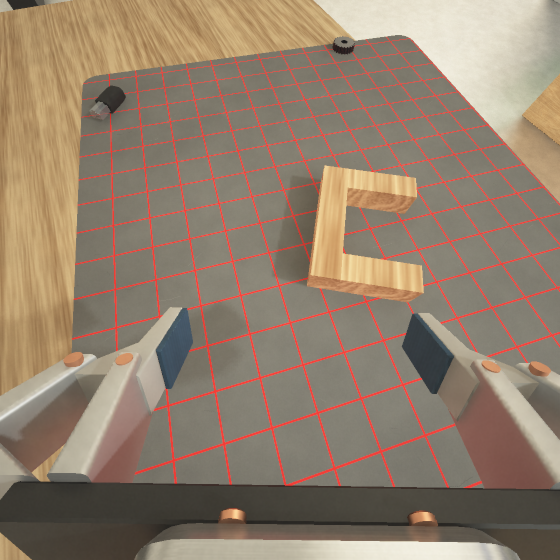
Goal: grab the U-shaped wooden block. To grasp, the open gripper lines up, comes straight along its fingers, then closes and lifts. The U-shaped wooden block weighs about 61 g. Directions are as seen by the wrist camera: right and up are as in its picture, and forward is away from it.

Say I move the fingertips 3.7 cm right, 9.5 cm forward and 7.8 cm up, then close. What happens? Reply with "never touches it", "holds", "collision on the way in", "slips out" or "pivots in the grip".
holds

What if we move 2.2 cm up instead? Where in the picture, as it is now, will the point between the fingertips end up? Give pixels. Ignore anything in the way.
(299, 277)

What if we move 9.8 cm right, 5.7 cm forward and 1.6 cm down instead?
(438, 335)

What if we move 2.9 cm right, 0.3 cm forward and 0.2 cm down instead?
(363, 330)
